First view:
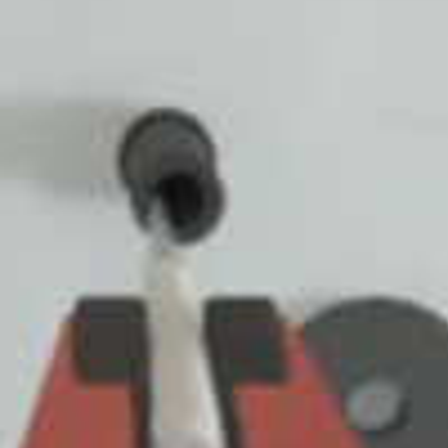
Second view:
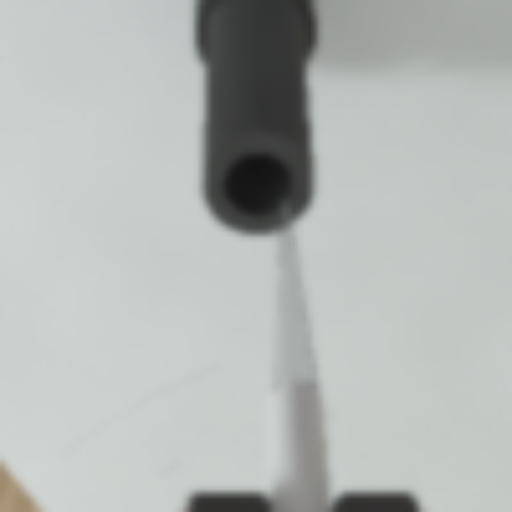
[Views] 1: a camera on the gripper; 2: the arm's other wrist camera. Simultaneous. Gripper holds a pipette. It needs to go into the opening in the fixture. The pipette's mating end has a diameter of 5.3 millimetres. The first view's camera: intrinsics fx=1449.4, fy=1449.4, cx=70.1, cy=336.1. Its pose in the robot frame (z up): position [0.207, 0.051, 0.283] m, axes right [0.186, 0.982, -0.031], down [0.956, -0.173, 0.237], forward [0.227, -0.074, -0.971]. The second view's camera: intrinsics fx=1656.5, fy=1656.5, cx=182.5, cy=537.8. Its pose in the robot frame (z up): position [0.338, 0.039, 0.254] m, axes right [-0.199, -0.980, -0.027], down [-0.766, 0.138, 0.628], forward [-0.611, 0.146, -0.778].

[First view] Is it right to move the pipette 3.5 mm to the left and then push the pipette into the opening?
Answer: No. That move goes the wrong way. Swing the pipette's rear end 3° toward the top of the picture, pivoting on its tip. Shift the pipette 3.5 mm to the right. Then guide it straight in.
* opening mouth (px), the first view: [178, 200]
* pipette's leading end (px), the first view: [156, 200]
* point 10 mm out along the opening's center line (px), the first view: [180, 210]
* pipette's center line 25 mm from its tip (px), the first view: [161, 237]
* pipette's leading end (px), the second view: [286, 203]
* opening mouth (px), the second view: [258, 184]
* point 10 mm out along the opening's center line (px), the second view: [259, 222]
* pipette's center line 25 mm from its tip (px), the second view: [290, 295]
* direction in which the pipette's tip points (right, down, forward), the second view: [0.03, -0.58, 0.81]
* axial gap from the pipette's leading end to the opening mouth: 4.1 mm
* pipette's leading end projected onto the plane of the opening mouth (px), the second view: [285, 188]
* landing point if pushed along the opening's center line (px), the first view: [155, 196]
